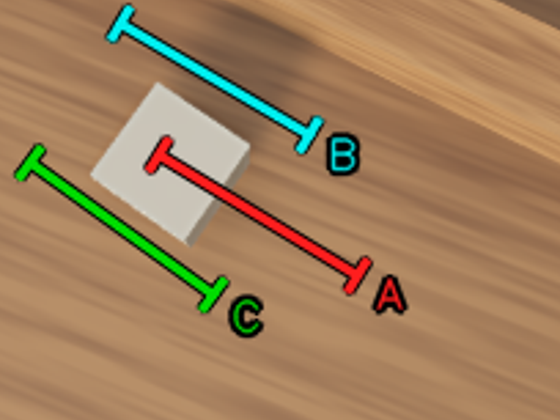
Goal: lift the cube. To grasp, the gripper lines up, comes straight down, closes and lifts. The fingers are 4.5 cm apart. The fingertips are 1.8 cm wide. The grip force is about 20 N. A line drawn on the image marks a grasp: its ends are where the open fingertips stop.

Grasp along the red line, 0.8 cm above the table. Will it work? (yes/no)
no
